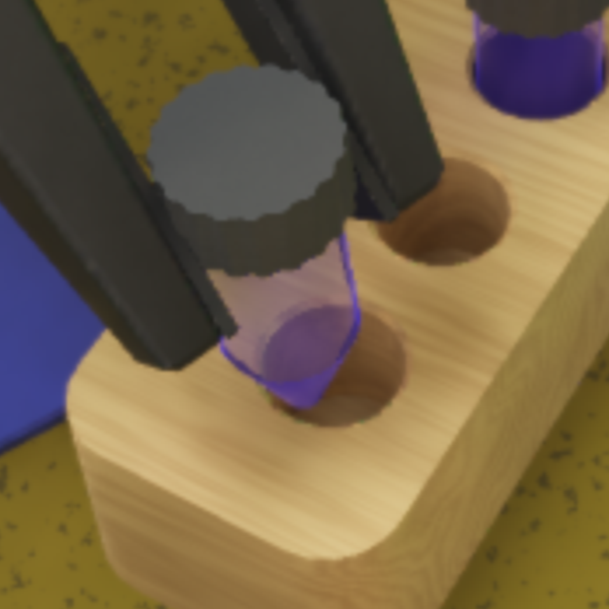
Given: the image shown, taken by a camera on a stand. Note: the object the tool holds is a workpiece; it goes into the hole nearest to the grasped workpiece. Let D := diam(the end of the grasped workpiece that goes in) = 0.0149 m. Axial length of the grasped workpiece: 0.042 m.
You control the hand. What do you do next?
Swing the workpiece's upper end 3° right, pivoting on its tip. Move the workpiece 3.5 mm right and 5.2 mm away from the camera. Then push it straight in.
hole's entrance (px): (332, 360)
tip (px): (304, 393)
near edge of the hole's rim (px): (340, 422)
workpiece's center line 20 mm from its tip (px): (278, 282)
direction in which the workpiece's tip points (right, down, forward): [0.16, 0.65, 0.74]
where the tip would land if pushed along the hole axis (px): (305, 404)
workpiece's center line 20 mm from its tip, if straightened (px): (289, 281)
